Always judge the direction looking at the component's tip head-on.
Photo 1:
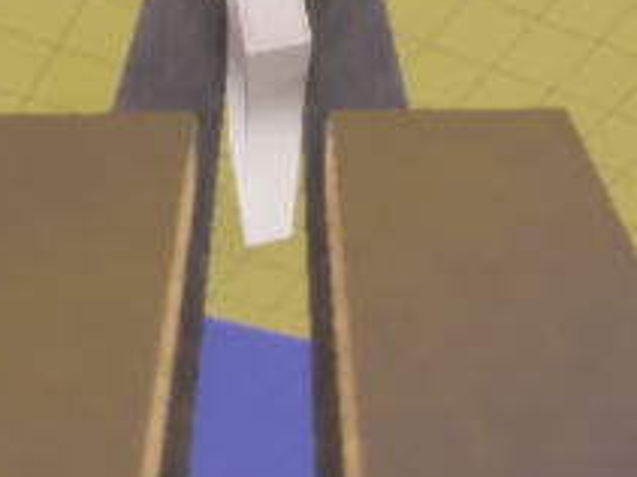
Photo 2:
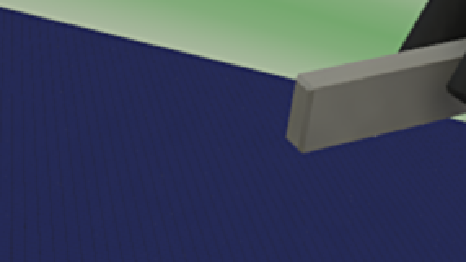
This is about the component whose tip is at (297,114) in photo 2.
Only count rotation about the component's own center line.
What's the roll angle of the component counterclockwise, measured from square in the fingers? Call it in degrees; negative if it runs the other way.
-11
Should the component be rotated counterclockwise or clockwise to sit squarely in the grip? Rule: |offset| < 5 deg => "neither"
counterclockwise
